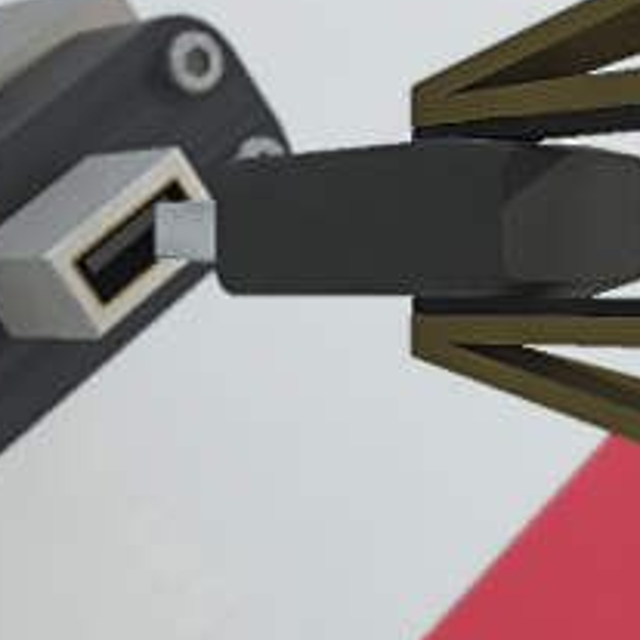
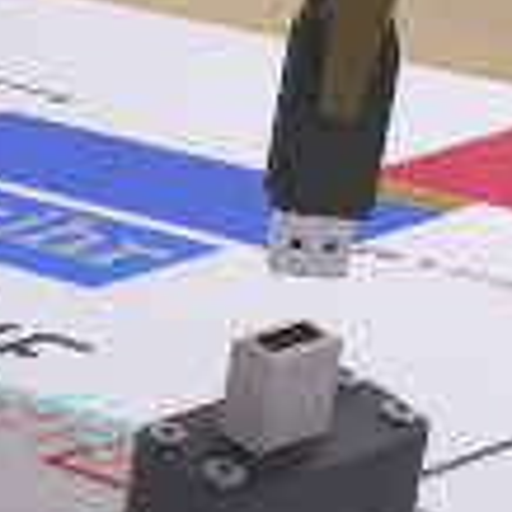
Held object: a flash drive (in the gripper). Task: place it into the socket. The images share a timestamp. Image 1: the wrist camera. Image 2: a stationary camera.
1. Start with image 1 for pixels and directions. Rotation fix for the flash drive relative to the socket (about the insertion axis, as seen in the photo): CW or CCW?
CCW
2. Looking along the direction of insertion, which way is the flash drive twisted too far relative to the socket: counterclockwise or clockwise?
clockwise
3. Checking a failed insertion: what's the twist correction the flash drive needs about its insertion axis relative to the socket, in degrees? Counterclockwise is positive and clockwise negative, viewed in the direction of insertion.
37.3°
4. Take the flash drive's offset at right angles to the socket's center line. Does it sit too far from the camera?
Yes.
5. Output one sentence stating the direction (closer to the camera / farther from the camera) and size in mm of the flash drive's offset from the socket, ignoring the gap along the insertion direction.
The flash drive is 0.9 mm farther from the camera.
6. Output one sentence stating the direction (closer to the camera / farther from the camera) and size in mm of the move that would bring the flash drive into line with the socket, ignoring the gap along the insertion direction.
Move it 0.9 mm closer to the camera.
